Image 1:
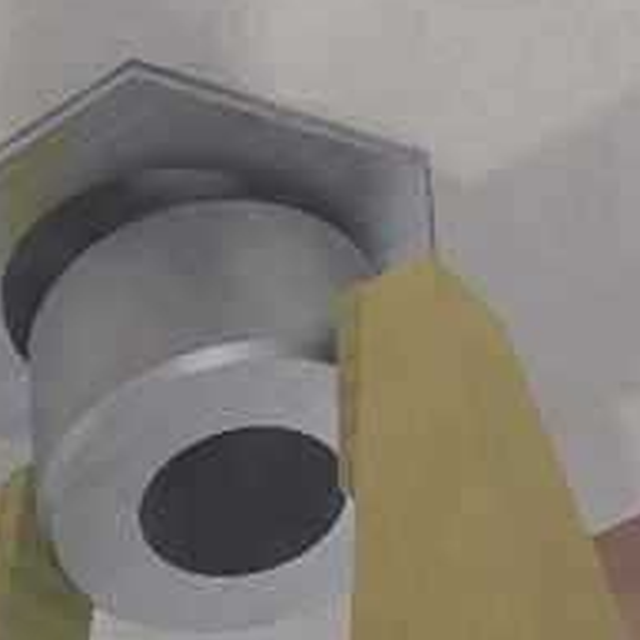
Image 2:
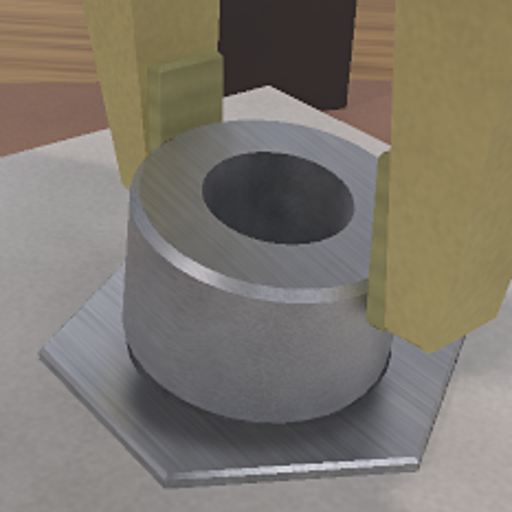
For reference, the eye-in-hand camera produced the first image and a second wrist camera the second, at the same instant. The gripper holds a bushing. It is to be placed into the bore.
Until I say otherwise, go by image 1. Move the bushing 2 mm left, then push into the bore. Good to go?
Not yet. Swing the bushing's tail end 8 deg left and 5 deg away from the camera, pivoting on its leading end. Then make that move, and push it straight in.
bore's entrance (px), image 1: [183, 307]
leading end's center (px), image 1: [211, 346]
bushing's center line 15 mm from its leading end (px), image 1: [244, 501]
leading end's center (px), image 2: [256, 318]
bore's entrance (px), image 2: [258, 336]
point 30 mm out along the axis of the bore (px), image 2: [275, 57]
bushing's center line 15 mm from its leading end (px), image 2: [278, 197]
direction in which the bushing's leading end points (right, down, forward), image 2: [-0.10, 0.78, 0.62]
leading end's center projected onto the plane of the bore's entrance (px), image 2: [254, 348]
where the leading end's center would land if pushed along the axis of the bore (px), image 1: [211, 310]
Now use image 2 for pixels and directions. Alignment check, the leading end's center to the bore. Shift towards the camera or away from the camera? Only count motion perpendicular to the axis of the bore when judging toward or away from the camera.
away
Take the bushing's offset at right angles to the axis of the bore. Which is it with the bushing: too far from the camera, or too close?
Too close to the camera, 2 mm.
